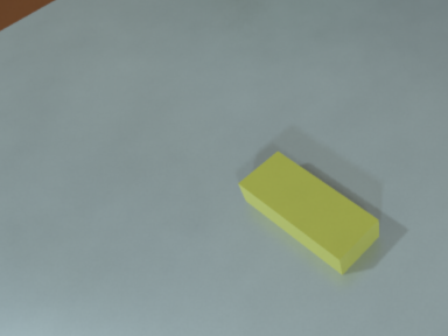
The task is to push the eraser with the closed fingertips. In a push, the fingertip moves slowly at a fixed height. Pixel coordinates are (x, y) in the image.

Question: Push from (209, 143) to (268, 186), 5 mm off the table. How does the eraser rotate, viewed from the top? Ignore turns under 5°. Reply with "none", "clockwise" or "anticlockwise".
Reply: none
